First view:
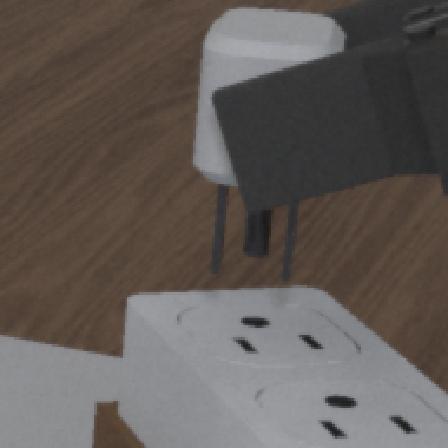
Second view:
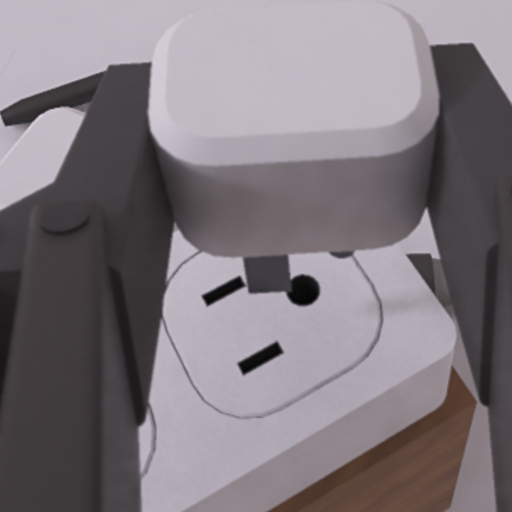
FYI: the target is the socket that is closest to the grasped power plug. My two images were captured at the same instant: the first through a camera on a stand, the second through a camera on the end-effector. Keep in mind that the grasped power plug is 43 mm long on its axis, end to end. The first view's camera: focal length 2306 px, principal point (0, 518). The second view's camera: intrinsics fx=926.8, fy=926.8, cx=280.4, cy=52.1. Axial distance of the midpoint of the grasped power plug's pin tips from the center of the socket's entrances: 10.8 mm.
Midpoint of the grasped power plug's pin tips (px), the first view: (253, 264)
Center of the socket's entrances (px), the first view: (267, 333)
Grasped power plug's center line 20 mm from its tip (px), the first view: (264, 156)
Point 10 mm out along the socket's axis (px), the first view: (273, 281)
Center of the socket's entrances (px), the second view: (270, 307)
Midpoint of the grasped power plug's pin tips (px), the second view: (302, 248)
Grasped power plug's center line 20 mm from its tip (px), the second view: (298, 175)
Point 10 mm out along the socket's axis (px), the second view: (265, 278)
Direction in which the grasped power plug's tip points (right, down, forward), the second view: [0.05, 0.65, 0.76]
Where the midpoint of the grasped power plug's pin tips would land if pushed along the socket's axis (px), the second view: (306, 281)
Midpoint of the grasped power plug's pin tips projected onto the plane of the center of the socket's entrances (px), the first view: (247, 320)
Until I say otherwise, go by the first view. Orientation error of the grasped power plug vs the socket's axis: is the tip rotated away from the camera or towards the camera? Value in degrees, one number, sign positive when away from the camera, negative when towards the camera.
-1
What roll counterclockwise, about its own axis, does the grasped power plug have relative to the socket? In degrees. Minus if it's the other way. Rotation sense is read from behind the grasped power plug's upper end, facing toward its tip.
-26
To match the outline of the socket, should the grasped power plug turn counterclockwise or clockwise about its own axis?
Counterclockwise
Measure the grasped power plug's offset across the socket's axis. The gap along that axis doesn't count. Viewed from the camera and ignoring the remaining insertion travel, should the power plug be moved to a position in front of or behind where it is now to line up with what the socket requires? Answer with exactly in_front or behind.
in_front
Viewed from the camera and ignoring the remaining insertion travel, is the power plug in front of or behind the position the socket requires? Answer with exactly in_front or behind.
behind
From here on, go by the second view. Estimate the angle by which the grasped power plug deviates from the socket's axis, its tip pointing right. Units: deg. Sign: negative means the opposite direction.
-1
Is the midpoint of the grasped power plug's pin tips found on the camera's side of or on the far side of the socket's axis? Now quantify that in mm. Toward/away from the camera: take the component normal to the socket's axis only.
3.6 mm to the far side
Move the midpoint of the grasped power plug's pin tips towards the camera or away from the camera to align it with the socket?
Towards
